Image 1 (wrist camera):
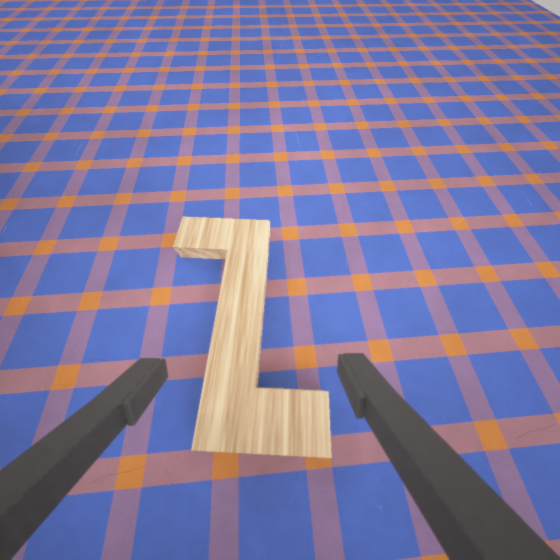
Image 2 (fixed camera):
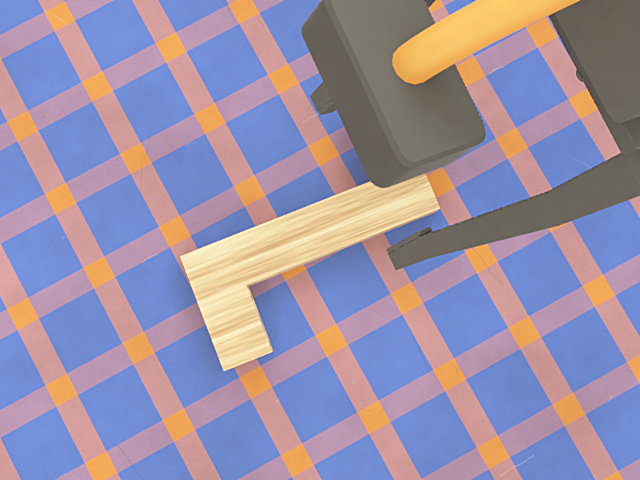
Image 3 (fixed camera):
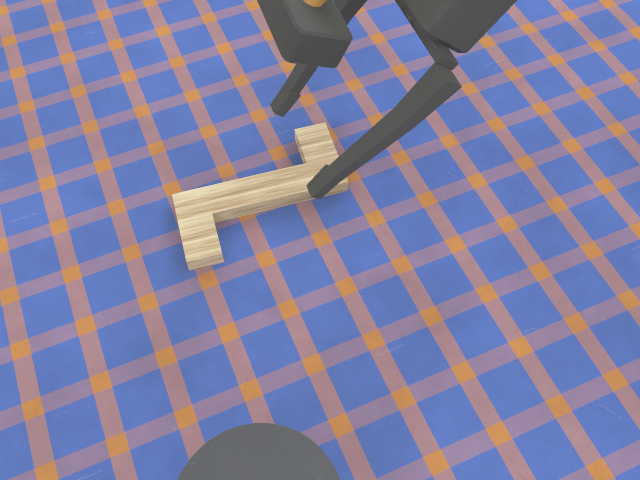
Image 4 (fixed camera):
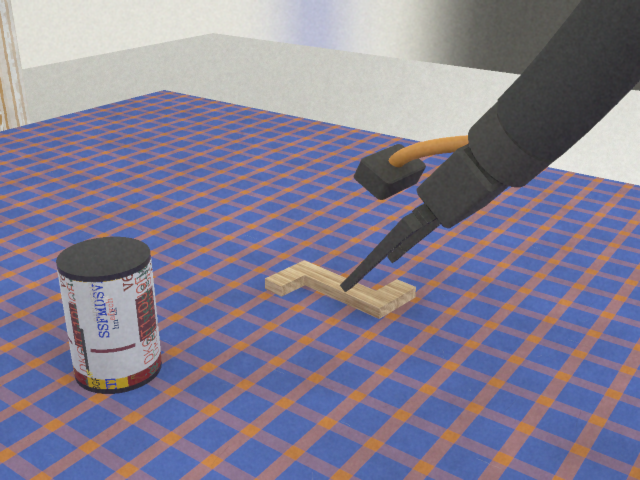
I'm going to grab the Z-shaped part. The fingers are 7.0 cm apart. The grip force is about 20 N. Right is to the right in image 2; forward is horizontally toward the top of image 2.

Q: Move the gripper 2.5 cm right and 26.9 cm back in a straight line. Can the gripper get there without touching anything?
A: No
